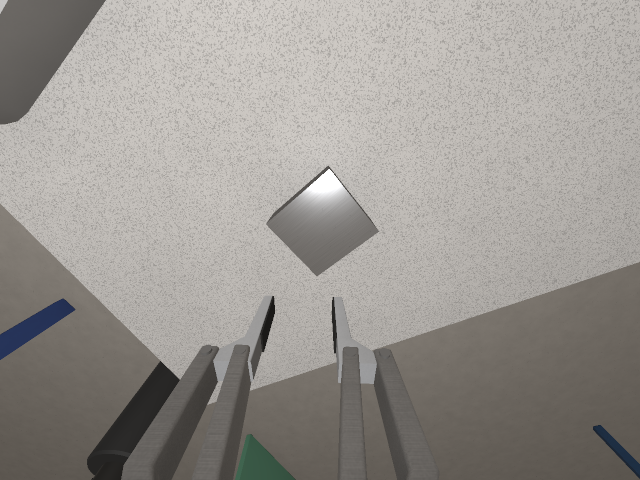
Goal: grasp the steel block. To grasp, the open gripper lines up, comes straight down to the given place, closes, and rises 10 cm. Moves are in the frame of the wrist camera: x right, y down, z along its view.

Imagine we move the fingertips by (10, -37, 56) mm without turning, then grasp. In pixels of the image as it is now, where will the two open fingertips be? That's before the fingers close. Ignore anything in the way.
(299, 243) and (340, 244)

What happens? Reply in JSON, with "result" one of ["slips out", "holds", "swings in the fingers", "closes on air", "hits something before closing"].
{"result": "hits something before closing"}
